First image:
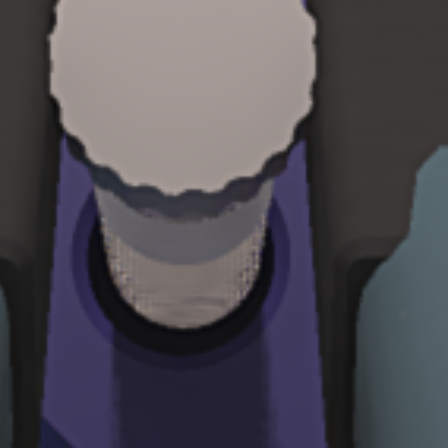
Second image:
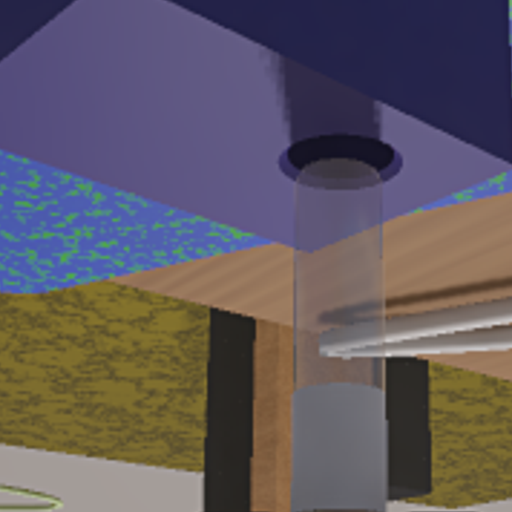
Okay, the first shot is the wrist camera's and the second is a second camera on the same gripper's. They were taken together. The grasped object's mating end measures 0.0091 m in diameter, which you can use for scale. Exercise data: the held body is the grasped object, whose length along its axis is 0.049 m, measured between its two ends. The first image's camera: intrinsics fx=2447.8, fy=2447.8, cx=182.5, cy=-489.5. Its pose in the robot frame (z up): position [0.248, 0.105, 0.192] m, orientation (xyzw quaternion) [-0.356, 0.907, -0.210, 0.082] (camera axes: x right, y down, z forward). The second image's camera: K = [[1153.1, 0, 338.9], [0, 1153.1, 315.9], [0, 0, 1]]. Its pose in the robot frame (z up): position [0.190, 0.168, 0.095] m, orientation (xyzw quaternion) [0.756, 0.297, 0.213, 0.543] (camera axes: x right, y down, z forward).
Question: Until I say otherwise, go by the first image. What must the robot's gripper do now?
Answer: It's lined up and straight, so push it straight in.
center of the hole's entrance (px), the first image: x=180, y=254
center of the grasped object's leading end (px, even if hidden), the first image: x=184, y=249
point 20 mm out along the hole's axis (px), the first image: x=180, y=191
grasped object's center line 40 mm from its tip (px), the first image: x=183, y=101
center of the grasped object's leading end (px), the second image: x=338, y=176
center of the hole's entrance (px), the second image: x=340, y=163
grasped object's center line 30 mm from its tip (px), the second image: x=339, y=457
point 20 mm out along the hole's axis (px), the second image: x=340, y=344
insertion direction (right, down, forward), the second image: [0.00, -0.95, 0.32]
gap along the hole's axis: 1.4 mm
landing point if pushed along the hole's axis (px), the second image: x=338, y=163
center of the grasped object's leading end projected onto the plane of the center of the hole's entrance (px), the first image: x=184, y=253
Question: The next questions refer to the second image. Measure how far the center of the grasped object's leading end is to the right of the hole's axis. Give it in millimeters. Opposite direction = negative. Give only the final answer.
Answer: -0.2
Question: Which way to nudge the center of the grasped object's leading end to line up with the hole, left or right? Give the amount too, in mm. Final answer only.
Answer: right, 0.2 mm
